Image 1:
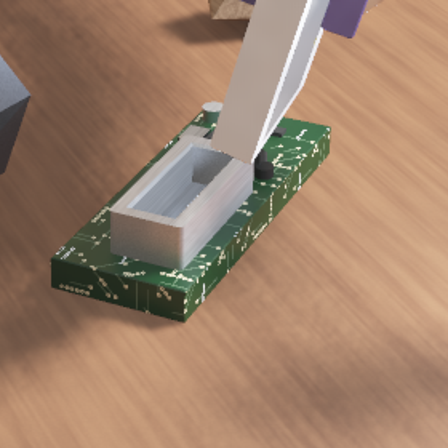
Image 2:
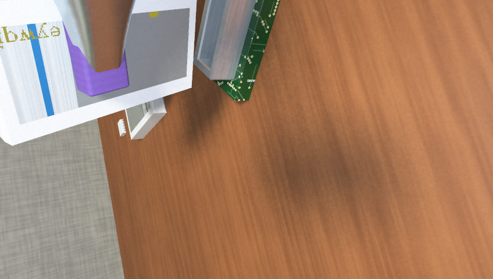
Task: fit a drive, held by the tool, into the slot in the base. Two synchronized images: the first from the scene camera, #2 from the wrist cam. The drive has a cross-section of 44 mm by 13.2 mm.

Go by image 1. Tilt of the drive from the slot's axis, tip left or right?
Left
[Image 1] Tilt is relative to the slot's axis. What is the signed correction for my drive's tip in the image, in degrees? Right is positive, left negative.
13°
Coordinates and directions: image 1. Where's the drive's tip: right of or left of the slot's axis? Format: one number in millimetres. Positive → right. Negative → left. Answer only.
21.5
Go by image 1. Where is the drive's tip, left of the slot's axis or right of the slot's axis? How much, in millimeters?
Right, 21.5 mm
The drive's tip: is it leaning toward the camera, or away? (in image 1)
away
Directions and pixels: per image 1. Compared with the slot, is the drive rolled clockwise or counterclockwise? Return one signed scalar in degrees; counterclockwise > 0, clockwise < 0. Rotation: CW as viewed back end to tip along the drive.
3
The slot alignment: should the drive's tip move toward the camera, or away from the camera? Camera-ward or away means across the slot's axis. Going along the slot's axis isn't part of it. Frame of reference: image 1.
Away
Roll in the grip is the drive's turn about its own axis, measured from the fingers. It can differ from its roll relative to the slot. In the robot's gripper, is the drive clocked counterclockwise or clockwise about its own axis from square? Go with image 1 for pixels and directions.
Clockwise
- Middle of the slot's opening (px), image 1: (184, 179)
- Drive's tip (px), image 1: (256, 118)
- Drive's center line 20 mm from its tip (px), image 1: (274, 66)
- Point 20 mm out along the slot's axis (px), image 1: (185, 121)
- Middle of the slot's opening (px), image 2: (212, 24)
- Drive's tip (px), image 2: (186, 38)
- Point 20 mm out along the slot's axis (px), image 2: (179, 20)
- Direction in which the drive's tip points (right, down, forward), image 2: [0.65, -0.35, 0.68]
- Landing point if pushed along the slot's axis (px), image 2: (233, 42)
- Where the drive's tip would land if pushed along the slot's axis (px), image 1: (252, 196)
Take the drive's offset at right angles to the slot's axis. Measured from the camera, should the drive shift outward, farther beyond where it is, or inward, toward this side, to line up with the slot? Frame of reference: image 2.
Outward
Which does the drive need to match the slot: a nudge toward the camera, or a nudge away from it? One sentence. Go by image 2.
It needs a nudge away from the camera.
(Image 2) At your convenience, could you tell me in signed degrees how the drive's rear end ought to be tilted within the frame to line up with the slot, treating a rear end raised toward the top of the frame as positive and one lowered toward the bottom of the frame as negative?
+11°
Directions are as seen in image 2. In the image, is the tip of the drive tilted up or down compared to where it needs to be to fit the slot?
up
